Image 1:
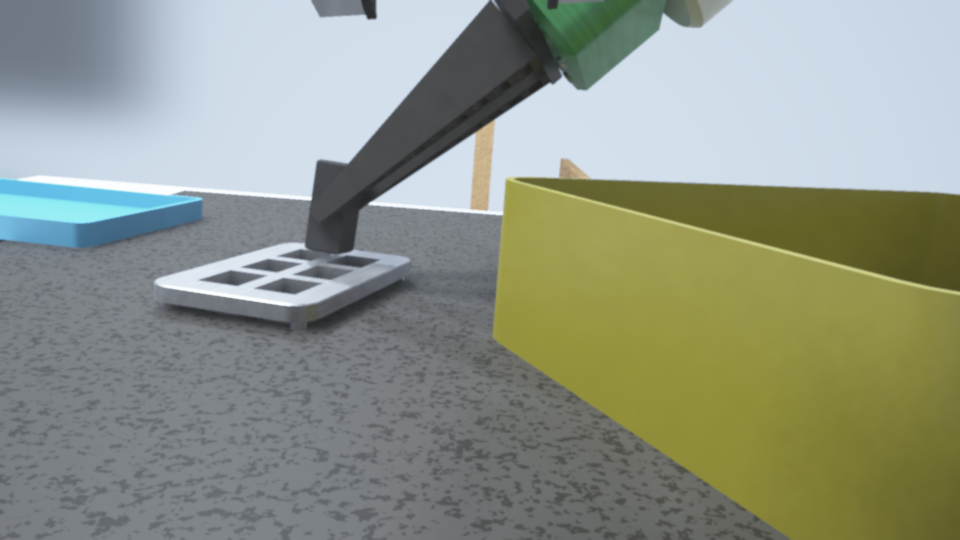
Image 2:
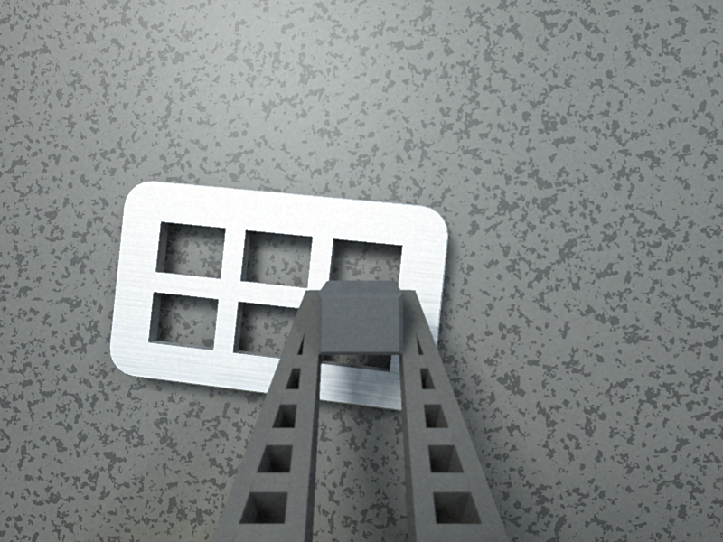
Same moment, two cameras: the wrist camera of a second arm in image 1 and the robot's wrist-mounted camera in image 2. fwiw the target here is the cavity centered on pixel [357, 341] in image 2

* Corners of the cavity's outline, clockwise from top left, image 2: [325, 310], [395, 318], [389, 372], [319, 363]
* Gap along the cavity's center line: 3 mm
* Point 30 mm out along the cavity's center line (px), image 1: [357, 181]
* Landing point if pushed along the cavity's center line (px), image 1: [328, 257]
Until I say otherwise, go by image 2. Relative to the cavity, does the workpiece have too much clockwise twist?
No.
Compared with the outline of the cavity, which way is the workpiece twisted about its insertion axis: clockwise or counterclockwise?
It's twisted counterclockwise.
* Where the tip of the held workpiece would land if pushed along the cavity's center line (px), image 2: [361, 304]
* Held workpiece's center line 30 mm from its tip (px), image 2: [360, 322]
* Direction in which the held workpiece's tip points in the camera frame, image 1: [-0.16, 0.98, 0.11]
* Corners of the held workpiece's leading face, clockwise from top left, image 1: [307, 249], [322, 247], [350, 252], [336, 254]
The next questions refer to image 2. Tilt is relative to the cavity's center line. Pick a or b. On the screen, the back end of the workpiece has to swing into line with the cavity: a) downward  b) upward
b
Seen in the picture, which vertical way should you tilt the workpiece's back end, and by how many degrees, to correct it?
Up, 4.1°
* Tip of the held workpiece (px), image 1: [329, 250]
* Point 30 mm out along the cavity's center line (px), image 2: [342, 357]
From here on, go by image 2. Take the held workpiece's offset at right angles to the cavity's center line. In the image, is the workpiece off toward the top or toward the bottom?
Top
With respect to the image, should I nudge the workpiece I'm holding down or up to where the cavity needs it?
down
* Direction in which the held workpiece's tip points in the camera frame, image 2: [0.00, -0.06, 1.00]
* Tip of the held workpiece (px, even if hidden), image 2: [360, 304]
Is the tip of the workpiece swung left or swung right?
It's swung left.
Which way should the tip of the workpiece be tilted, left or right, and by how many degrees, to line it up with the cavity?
Right, 5.8 degrees
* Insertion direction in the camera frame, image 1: [-0.08, 0.98, 0.20]
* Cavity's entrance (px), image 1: [353, 261]
